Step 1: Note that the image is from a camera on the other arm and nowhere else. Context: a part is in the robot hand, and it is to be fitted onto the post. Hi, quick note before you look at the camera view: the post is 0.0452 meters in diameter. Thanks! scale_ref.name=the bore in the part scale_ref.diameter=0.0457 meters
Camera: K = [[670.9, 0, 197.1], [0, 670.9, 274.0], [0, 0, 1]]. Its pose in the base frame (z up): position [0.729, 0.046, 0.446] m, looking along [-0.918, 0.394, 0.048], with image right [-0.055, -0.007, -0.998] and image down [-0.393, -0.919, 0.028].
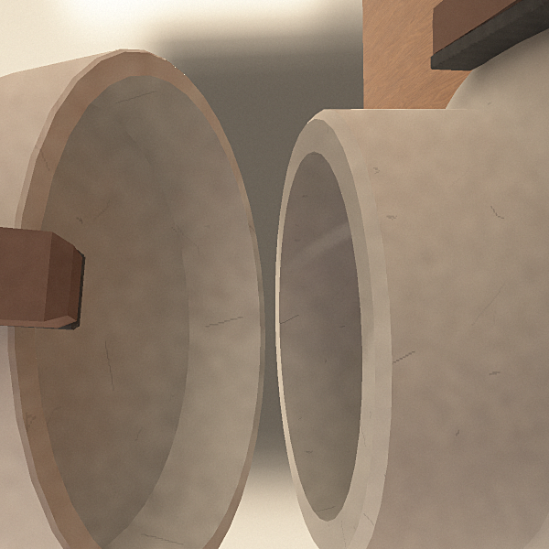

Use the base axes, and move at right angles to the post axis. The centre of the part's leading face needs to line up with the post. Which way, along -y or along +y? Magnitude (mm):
0.1 mm -y
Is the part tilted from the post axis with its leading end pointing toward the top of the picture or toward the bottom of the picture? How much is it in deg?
0 degrees
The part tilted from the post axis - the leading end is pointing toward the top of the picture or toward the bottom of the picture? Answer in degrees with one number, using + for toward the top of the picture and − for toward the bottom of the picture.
0
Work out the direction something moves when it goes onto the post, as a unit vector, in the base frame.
[-0.09, 0.03, -1.00]
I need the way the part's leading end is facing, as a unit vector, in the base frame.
[0.34, -0.11, -0.93]
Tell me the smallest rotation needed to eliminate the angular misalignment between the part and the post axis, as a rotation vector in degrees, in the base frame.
[8, 26, 0]
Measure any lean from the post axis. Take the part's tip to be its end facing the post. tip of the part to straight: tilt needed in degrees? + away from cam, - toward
+27°
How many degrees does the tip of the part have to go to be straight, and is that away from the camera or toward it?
27°, away from the camera
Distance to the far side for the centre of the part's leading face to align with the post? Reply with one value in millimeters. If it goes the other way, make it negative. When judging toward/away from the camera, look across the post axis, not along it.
4.6
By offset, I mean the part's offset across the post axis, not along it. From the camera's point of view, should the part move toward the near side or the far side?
Toward the far side.
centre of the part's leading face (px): (183, 318)
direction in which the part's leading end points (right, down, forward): [0.91, -0.06, -0.41]
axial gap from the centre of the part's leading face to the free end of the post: 13.3 mm
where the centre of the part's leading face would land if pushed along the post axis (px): (319, 315)
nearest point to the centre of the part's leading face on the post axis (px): (182, 334)
